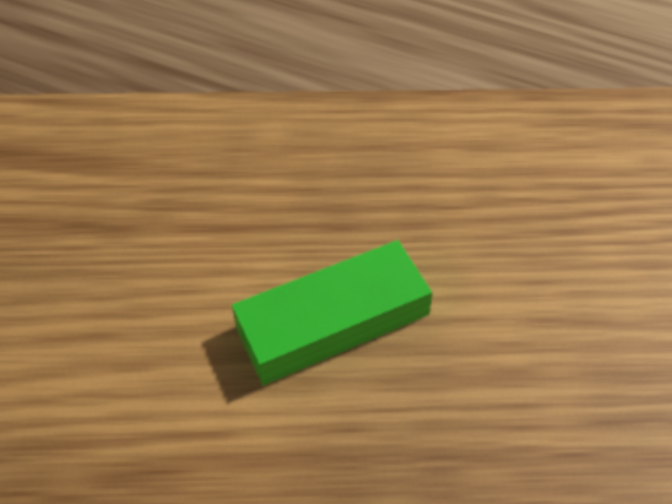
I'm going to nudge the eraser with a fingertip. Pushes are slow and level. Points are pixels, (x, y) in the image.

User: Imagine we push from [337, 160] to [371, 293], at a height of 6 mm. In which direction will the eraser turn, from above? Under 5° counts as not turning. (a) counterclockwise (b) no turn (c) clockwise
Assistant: c

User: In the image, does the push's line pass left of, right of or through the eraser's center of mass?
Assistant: Right of it

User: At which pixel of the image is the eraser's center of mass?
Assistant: [333, 309]

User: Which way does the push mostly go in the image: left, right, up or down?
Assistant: down
